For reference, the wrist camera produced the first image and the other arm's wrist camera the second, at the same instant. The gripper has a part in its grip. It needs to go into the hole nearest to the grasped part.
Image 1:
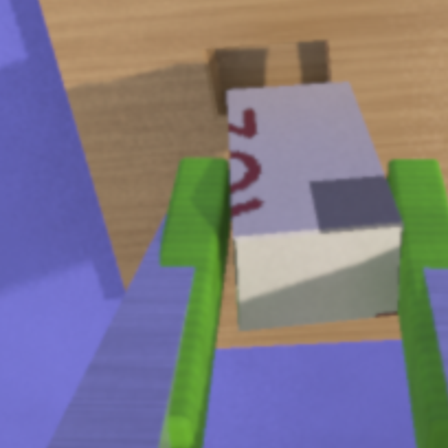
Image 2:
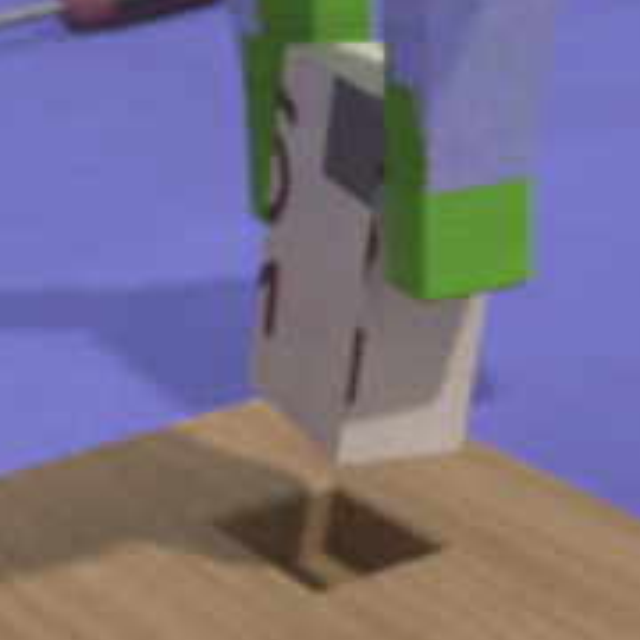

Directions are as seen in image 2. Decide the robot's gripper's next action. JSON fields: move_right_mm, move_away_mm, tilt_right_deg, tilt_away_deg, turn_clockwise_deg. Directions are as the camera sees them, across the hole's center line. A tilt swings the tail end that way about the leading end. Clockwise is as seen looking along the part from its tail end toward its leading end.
{"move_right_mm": -3.1, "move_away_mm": 2.4, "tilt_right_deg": -11, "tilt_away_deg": 3, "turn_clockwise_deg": -5}

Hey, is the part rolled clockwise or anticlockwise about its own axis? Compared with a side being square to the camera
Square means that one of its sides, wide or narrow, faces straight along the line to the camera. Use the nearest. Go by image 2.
anticlockwise
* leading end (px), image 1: (289, 121)
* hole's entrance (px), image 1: (269, 81)
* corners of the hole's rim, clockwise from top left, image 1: (205, 51), (324, 42), (331, 110), (218, 118)
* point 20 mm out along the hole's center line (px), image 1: (263, 169)
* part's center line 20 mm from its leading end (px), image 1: (306, 208)
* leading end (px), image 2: (351, 419)
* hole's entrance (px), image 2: (325, 532)
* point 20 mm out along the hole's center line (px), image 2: (309, 329)
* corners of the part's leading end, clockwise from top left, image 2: (247, 385), (364, 373), (460, 454), (336, 468)
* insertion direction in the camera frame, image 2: [0.09, 0.90, 0.43]
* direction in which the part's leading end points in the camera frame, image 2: [-0.09, 0.88, 0.47]
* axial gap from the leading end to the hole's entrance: 1.2 cm
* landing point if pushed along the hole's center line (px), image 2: (359, 540)
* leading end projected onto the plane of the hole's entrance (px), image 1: (290, 73)

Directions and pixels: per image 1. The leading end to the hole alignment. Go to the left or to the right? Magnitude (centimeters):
0.3 cm left

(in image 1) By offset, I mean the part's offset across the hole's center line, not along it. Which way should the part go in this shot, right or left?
It should go left.
